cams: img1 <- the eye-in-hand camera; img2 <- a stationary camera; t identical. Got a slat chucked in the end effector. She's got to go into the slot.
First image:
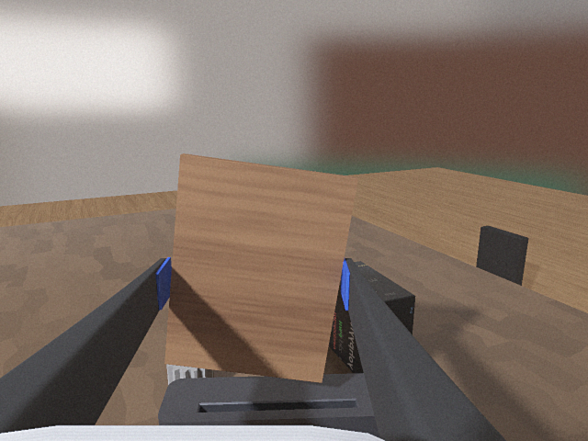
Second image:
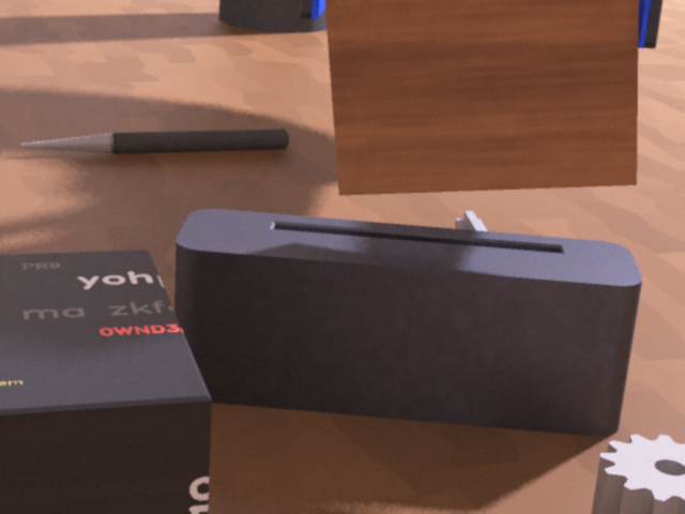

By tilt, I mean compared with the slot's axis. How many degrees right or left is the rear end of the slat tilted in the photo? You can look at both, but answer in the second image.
8° left.

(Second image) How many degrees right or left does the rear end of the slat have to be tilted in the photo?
8° right.

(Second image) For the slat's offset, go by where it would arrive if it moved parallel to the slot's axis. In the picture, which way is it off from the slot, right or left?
right

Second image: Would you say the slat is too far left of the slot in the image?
No

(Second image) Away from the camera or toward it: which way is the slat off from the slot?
toward
